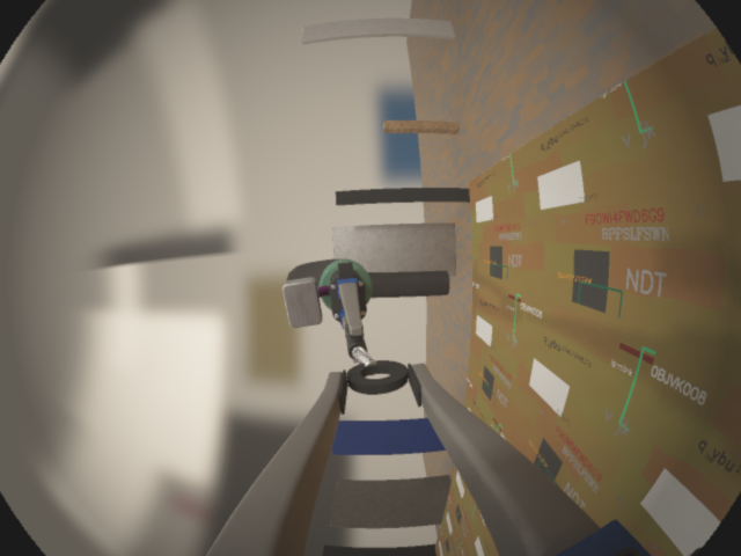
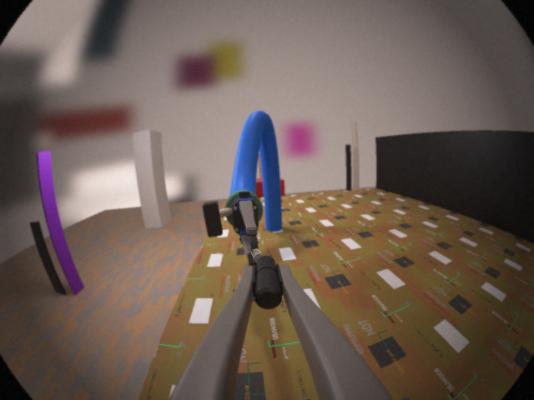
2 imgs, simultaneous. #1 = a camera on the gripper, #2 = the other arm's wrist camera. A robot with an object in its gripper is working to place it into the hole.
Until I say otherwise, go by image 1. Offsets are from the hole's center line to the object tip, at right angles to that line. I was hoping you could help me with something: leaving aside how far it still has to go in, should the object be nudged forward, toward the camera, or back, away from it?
back
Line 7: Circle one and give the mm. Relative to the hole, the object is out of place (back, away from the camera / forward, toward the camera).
Forward, toward the camera, 5 mm
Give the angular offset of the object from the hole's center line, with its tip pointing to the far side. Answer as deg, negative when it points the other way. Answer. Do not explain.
6.2
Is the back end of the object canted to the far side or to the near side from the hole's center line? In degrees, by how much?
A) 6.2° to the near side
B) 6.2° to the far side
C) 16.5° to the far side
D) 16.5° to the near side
A
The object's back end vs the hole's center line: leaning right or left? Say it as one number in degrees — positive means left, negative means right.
-9.6
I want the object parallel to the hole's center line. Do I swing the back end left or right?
left
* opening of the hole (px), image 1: [357, 351]
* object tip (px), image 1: [358, 352]
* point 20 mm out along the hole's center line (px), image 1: [360, 366]
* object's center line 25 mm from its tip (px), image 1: [370, 367]
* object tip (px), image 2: [258, 258]
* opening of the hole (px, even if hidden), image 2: [265, 263]
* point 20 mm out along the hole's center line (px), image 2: [265, 254]
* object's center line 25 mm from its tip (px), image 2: [255, 253]
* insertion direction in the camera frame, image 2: [0.03, 0.05, -1.00]
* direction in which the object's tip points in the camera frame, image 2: [0.15, -0.11, -0.98]
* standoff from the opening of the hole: 11 mm
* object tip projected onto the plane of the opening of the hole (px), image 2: [258, 264]
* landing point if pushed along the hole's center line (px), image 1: [356, 345]
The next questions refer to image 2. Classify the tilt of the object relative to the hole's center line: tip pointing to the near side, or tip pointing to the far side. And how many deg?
near side, 9.3°
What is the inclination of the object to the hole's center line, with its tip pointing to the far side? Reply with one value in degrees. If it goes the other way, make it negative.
-9.3
